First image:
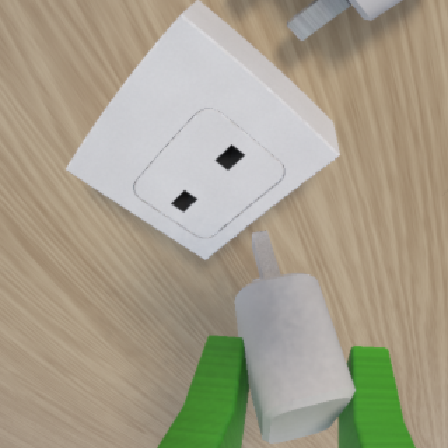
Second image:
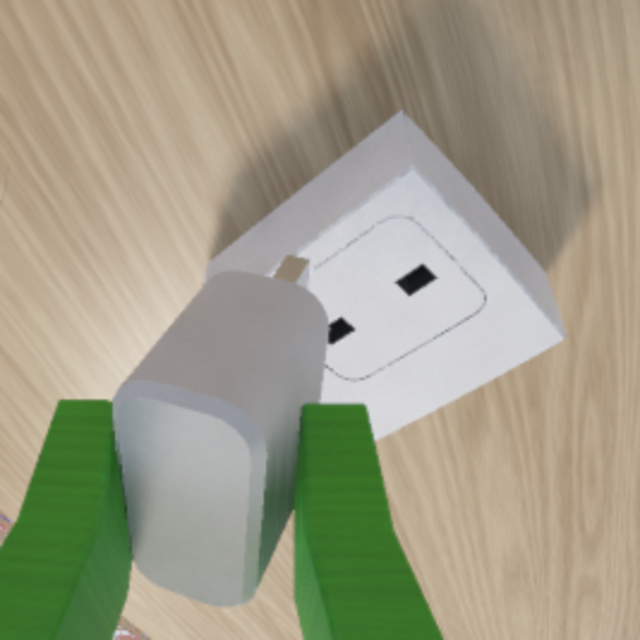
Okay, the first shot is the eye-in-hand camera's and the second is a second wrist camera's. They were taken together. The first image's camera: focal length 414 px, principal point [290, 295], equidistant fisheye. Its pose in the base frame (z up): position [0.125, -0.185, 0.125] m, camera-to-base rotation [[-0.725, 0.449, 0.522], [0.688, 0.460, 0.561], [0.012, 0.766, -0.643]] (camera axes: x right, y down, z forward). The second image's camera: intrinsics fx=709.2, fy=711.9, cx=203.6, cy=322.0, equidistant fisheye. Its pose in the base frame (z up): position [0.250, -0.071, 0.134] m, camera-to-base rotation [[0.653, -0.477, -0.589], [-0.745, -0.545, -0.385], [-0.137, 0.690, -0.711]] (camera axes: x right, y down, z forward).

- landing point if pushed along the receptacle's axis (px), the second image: [298, 252]
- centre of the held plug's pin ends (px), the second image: [294, 326]
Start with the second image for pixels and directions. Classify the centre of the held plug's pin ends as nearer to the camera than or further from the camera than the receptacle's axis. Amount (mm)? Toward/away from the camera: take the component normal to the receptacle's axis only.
nearer, 14.5 mm
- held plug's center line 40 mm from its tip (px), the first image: [297, 397]
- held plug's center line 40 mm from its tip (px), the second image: [205, 480]
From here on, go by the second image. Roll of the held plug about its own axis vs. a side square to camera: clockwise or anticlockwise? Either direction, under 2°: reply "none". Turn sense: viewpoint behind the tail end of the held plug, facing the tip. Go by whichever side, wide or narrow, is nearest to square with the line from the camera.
anticlockwise
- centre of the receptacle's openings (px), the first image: [205, 180]
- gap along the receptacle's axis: 21.0 mm
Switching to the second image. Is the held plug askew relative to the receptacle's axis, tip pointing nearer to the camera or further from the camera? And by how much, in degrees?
further, 11.6°
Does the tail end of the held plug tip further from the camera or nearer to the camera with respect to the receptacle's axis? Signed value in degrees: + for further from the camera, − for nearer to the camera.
-11.6
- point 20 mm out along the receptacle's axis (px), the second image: [378, 377]
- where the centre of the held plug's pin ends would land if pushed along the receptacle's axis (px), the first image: [261, 214]
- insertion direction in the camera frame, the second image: [0.14, -0.69, 0.71]
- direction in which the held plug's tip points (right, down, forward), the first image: [-0.26, -0.85, 0.47]
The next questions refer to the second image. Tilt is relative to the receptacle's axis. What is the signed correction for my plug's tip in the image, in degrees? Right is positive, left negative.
-14.0°
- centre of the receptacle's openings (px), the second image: [374, 306]
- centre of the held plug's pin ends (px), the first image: [258, 261]
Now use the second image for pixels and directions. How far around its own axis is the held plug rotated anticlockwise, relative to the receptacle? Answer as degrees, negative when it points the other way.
44.1
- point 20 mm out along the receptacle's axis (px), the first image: [195, 223]
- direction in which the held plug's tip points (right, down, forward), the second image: [0.39, -0.51, 0.76]
